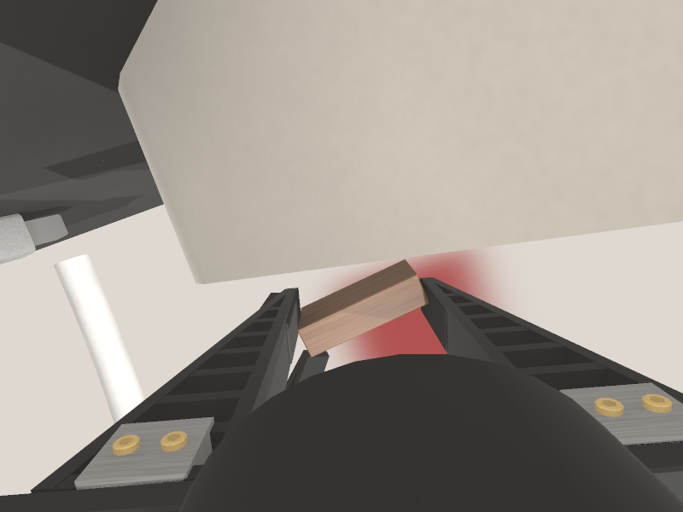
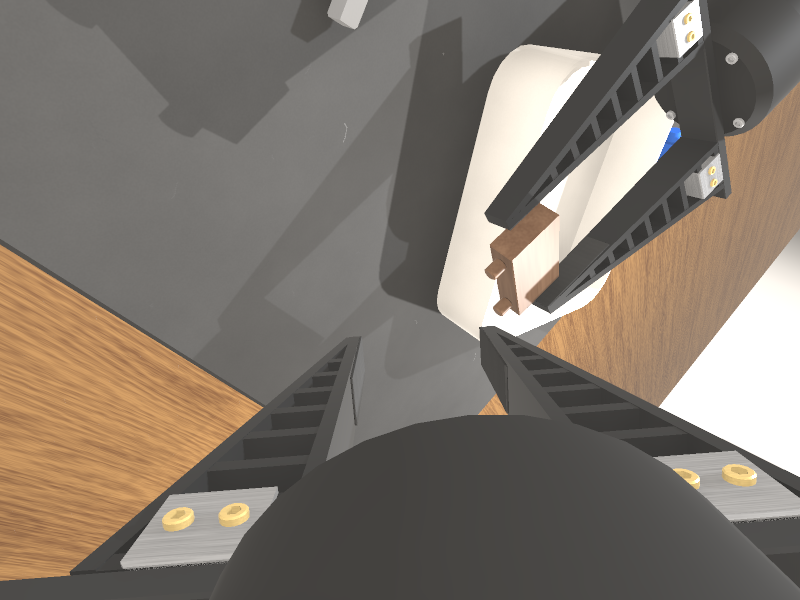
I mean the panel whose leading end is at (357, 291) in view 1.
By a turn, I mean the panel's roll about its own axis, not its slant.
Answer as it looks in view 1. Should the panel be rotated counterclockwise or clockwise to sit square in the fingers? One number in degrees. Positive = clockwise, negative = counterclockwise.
+21.1
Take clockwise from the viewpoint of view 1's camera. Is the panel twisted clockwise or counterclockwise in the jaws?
Counterclockwise
